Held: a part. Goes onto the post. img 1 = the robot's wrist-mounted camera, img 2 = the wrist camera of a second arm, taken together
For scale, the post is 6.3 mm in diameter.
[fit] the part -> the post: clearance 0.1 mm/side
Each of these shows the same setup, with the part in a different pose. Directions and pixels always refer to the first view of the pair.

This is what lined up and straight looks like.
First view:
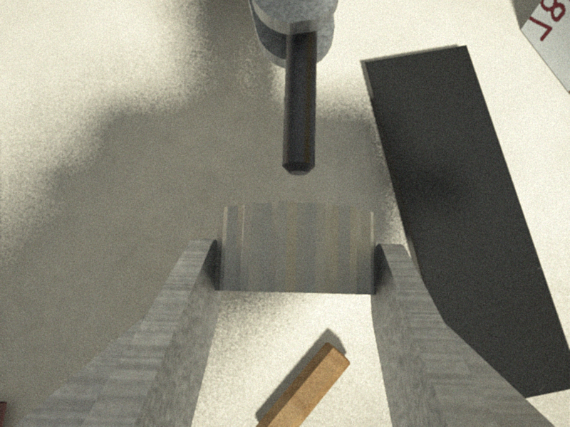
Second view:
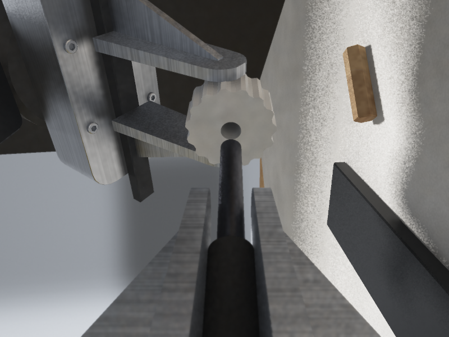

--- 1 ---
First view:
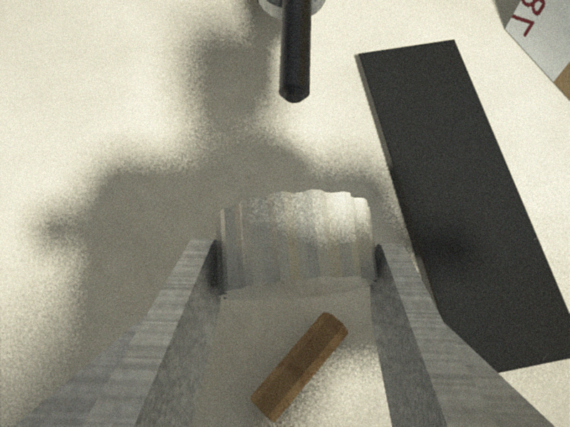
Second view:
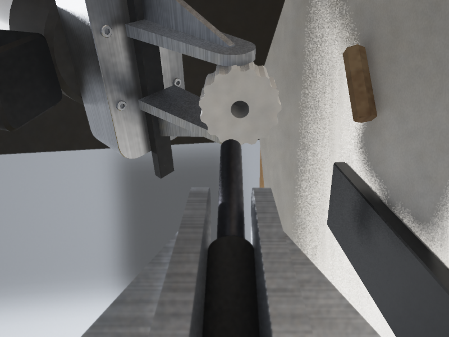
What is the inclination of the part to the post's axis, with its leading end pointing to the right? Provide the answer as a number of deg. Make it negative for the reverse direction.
-7
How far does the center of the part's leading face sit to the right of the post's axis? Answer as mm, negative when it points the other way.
0.4
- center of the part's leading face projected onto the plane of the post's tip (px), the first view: (295, 106)
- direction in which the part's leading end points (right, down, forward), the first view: [-0.09, -0.95, 0.28]

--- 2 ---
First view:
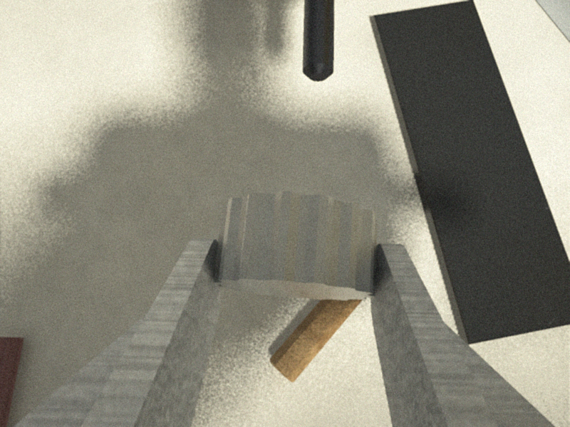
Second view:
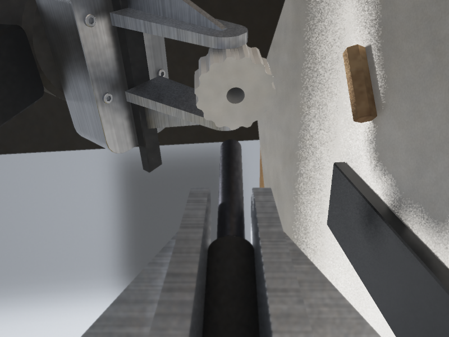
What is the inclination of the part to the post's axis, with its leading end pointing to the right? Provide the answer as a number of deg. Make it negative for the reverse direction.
3
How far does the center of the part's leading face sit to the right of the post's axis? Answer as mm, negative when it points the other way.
-3.0
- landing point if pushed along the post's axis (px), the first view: (303, 81)
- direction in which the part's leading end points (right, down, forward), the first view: [0.08, -0.96, 0.26]
